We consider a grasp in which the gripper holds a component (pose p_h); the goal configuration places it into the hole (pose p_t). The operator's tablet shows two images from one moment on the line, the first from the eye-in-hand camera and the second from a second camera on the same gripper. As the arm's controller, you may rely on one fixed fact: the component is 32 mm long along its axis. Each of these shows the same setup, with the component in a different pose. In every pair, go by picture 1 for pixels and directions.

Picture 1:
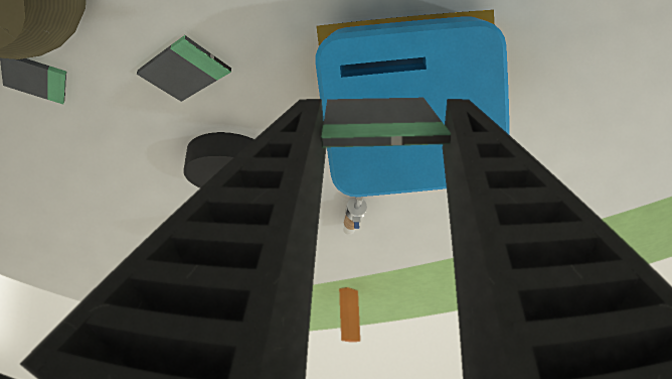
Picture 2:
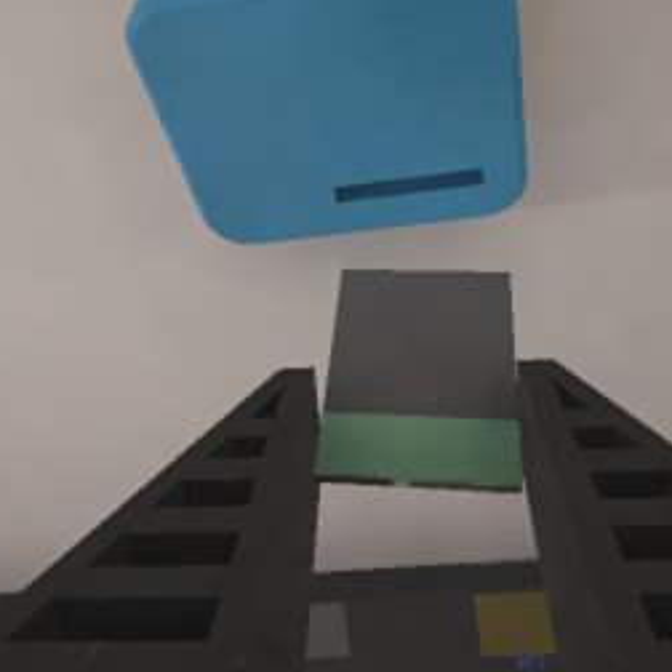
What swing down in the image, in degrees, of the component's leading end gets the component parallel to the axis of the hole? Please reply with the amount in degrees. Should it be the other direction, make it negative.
-1

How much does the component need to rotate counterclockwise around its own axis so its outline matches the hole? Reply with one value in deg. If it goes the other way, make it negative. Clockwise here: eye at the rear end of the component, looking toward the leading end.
6

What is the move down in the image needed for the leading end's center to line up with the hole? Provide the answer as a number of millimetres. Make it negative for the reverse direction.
-4.8

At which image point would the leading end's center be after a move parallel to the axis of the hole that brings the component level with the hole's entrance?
x=377, y=83

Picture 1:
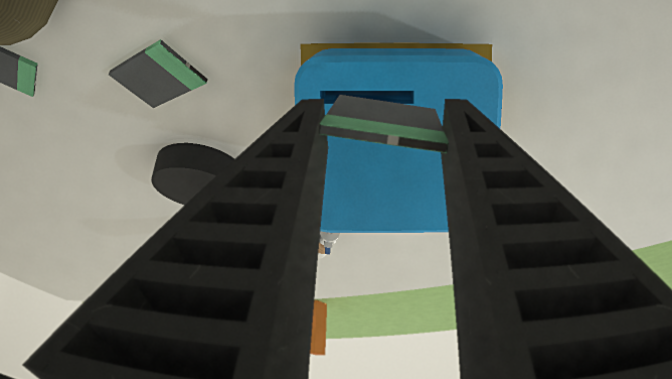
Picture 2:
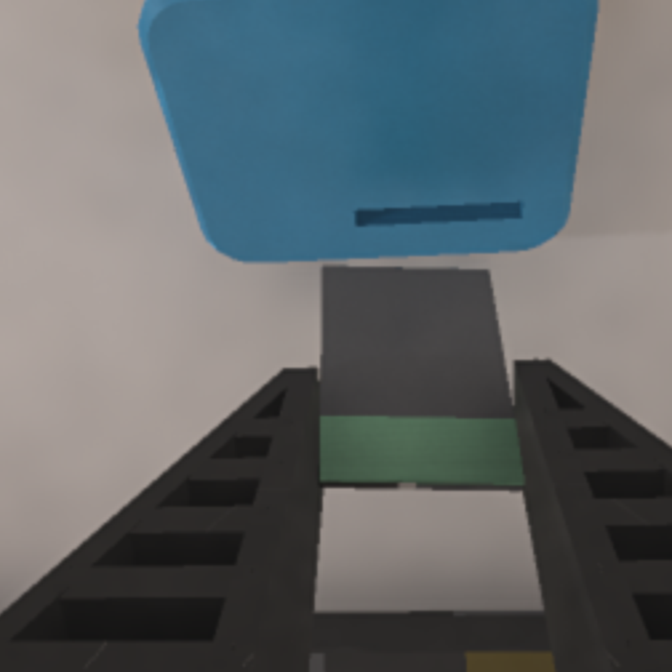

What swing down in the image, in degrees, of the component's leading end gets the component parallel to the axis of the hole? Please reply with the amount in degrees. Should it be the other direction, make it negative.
-1

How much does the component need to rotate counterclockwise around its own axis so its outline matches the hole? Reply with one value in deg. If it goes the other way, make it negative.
8

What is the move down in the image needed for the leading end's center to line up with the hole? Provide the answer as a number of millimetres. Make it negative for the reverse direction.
0.0

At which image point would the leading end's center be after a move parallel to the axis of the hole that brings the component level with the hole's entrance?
x=386, y=97

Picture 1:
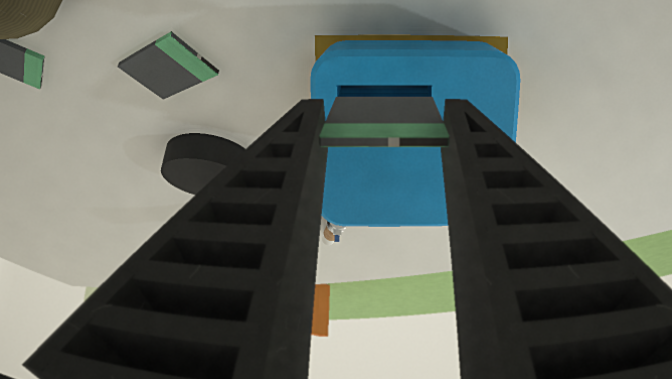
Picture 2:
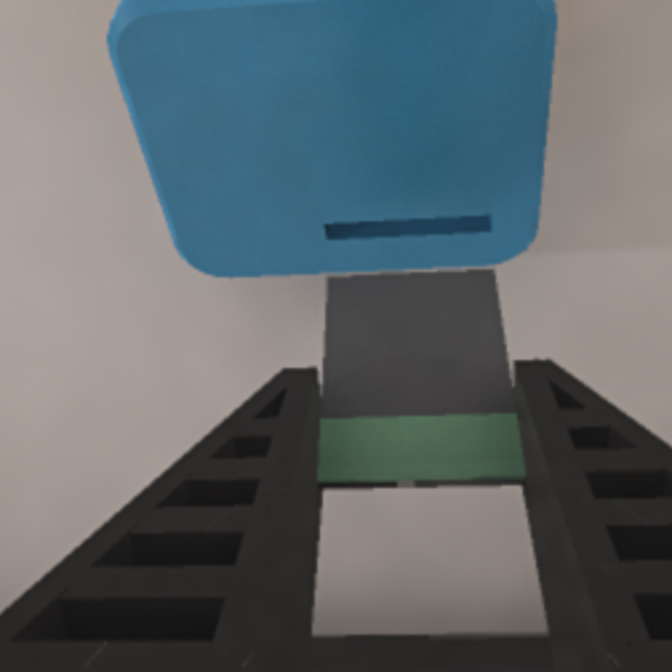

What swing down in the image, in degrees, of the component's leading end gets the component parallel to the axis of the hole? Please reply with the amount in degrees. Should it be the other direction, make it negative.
0

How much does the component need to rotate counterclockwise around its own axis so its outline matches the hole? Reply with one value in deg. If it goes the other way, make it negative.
0

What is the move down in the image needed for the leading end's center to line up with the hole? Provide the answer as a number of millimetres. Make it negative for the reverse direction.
0.0

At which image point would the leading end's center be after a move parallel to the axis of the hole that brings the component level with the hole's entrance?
x=384, y=91
